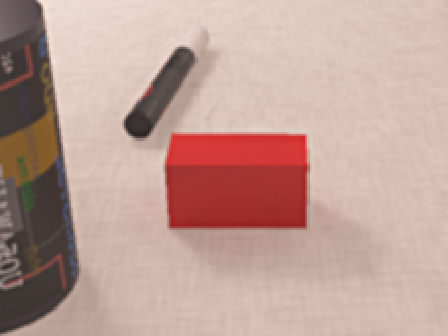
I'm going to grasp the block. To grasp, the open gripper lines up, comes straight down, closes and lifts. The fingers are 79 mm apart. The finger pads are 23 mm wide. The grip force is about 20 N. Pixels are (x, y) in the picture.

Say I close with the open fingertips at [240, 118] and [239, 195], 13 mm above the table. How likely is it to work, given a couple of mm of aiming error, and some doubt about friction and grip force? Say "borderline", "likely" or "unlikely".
unlikely
